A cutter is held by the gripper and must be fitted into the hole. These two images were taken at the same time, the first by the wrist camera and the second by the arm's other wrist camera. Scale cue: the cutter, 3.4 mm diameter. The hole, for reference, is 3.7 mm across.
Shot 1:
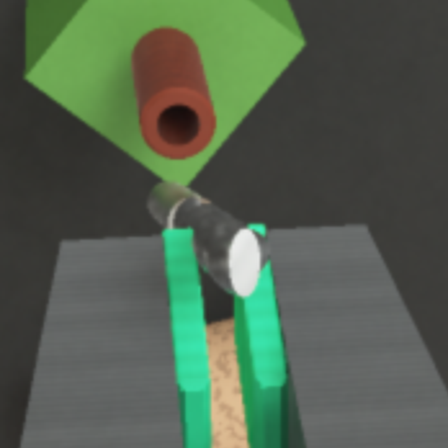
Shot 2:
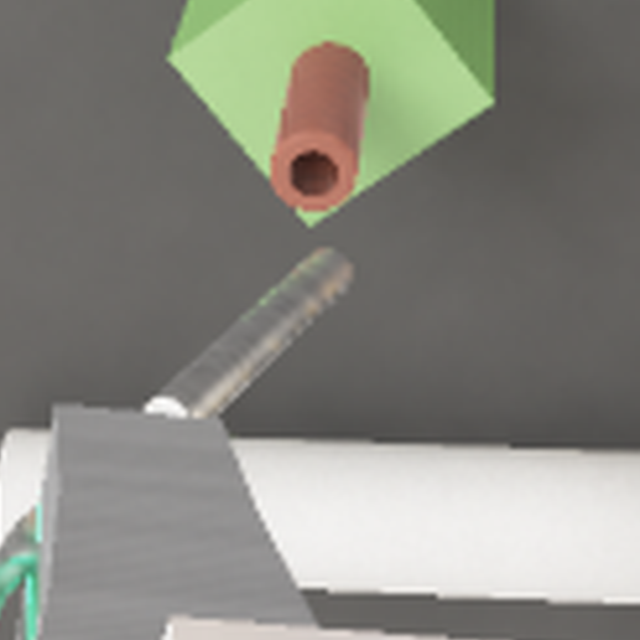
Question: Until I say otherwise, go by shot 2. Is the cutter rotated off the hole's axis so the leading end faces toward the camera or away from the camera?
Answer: Away
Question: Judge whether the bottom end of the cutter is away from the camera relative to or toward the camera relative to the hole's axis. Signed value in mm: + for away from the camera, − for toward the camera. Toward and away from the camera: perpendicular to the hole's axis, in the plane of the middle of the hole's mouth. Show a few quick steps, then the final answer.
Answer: Shot 2: leading end at [330, 269], hole at [313, 174]
Shot 1: leading end at [168, 202], hole at [178, 125]
Let g be the gap along the axis, d the offset away from shot 2's camera, and s the offset to the right in shot 2
s ≈ 2.3 mm
In shot 2 it looks 6.3 mm out along the axis: 0.4 g + 0.91 d - 0.02 s = 6.3
In shot 1 it looks -1.9 mm across the axis (right is positive): -1.0 d - 0.09 s = -1.9
Solving: g = 12.0 mm, d = 1.7 mm
So: 1.7
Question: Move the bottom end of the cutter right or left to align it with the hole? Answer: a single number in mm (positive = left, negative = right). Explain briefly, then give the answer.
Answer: Leading end at [330, 269], hole at [313, 174]
Gap along the axis ≈ 11.7 mm
Pushed straight in, it lands at [341, 200]
Its miss has a component of 31.9 px right
Scale that way ≈ 13.73 px/mm
Offset = 31.9 / 13.73 = 2.3 mm
So: 2.3
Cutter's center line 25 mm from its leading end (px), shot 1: [191, 220]
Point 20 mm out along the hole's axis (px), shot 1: [195, 209]
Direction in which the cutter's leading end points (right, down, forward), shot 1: [-0.09, -0.05, 0.99]
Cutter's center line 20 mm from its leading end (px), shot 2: [215, 378]
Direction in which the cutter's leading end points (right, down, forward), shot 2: [0.43, -0.41, 0.81]
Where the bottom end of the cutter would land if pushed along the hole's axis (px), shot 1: [160, 153]
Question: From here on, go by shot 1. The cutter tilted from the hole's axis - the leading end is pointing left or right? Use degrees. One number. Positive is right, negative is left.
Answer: -3
